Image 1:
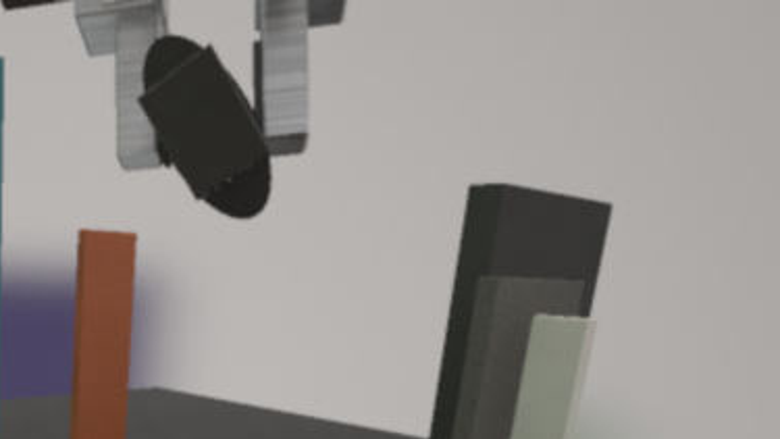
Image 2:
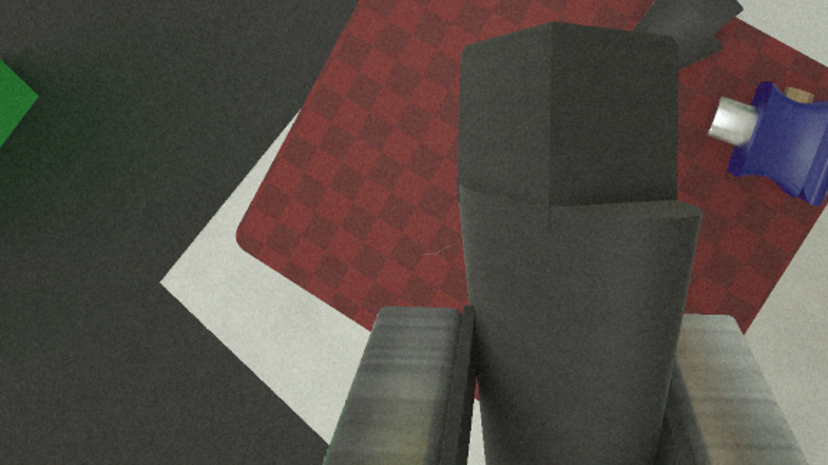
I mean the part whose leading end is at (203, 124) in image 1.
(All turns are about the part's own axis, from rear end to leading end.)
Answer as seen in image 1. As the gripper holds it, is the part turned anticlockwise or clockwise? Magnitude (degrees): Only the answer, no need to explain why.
29.1° anticlockwise
